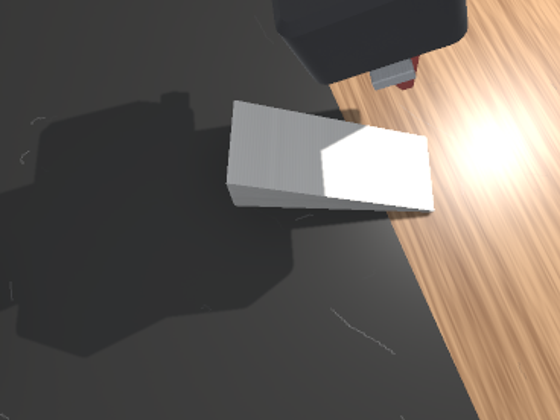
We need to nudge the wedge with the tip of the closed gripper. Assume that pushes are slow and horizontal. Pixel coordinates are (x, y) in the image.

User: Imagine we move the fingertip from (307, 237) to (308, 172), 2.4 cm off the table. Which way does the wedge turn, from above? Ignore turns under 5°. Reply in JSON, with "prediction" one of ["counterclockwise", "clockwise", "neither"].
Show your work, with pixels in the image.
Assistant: In the image, it goes mostly up.
The center of mass is at (307, 161). Projected to the push's height, it's at (308, 154).
The push's line passes through the center of mass.
Pushing up, through the center of mass, slides it with almost no turn.
Answer: {"prediction": "neither"}
